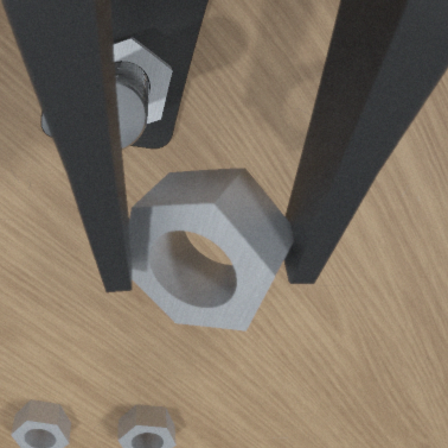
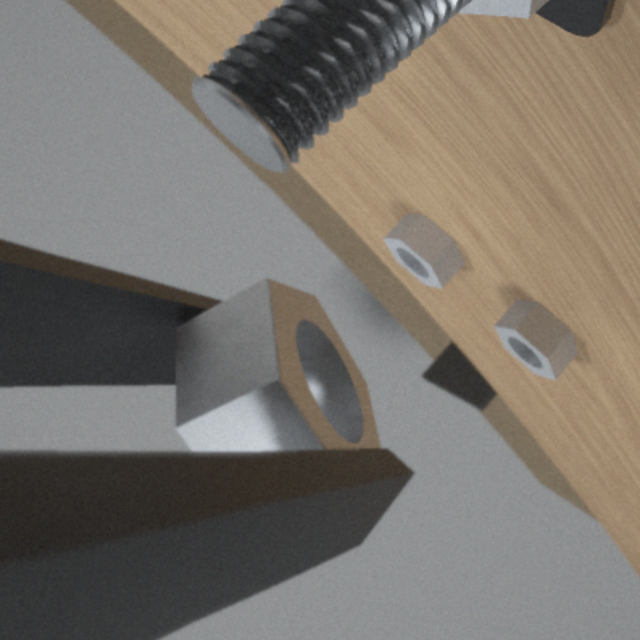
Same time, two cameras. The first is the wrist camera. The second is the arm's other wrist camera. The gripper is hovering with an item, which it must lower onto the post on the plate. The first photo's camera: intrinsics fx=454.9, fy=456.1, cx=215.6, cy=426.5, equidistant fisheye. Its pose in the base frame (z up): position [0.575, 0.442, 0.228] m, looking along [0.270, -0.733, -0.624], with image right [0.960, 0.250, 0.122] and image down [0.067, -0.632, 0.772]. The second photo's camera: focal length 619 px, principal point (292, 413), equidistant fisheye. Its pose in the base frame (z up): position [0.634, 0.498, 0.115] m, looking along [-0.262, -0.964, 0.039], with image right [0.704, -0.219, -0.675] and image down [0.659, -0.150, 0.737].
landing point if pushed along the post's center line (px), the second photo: (408, 296)
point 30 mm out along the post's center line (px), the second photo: (117, 254)
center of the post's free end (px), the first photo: (107, 117)
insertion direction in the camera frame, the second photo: [0.68, -0.74, -0.04]
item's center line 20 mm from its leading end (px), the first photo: (192, 270)
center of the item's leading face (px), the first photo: (222, 230)
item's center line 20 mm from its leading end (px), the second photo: (242, 421)
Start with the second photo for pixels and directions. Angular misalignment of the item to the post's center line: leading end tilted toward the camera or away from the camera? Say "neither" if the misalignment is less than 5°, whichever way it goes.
toward
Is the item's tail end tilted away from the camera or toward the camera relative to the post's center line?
away
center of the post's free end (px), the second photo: (236, 129)
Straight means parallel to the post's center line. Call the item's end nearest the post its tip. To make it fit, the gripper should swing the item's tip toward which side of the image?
Left
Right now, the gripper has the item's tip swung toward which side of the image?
Right
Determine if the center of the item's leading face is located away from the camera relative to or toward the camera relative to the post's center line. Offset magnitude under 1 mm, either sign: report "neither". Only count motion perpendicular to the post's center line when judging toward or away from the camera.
away
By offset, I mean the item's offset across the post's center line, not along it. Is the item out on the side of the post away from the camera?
Yes
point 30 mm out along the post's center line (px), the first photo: (96, 143)
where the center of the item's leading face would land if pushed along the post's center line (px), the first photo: (213, 202)
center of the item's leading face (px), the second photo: (331, 380)
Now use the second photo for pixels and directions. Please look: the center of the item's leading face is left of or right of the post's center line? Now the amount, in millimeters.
right, 43.1 mm
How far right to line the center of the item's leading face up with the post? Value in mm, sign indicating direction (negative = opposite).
-43.1
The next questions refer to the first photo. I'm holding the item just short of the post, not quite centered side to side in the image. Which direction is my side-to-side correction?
Leftward.
